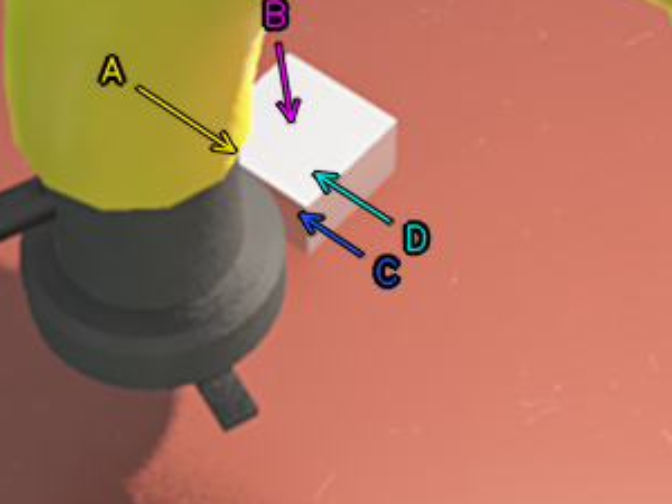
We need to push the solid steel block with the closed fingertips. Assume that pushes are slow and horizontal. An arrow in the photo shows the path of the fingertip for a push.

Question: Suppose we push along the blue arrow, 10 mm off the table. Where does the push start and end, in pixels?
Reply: From (361, 254) to (301, 215)

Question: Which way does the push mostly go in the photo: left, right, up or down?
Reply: left

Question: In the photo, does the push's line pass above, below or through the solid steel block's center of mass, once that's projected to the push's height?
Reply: Below it

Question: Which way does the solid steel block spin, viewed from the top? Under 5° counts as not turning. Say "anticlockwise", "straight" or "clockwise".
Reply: clockwise
